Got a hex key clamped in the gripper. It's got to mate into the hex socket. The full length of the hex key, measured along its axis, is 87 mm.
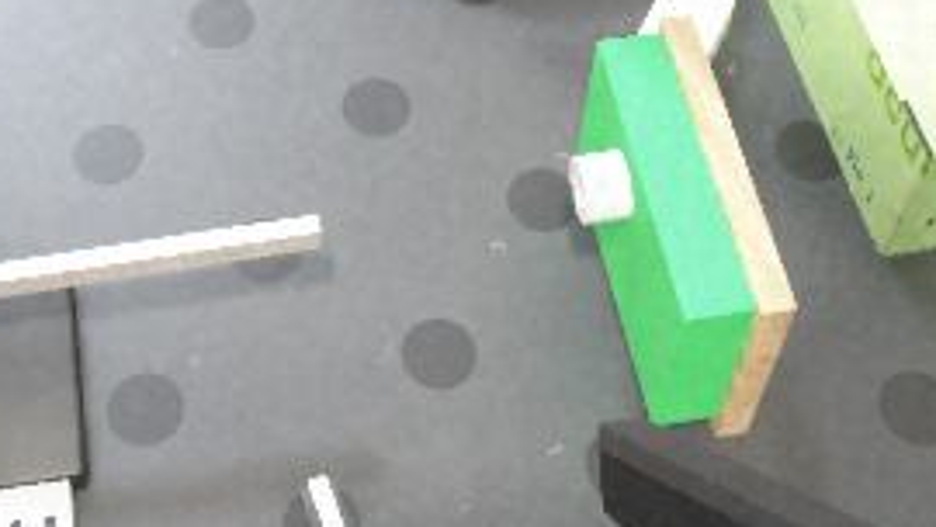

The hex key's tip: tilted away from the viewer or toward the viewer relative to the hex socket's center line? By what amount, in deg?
0.0 degrees
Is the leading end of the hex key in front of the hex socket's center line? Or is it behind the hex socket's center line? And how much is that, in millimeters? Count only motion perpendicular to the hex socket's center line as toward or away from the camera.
Can't tell exactly from this view: probably between 3.0 mm in front and 9.0 mm behind. I'd look again from closer, or from another side.
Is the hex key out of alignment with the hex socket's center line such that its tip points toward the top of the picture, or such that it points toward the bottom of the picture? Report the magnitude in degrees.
0.1 degrees down
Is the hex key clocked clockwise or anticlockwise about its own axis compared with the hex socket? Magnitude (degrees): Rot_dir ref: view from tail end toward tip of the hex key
Hard to tell from this view: probably between 13.0 degrees clockwise and 29.0 degrees anticlockwise. A closer look or another angle would help.
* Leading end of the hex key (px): [320, 230]
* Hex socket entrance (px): [579, 190]
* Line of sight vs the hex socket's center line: 78.3 degrees
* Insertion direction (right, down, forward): [0.99, -0.14, 0.09]
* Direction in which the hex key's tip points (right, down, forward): [0.99, -0.14, 0.08]
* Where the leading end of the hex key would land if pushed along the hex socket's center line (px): [579, 190]
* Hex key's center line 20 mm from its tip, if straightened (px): [191, 251]
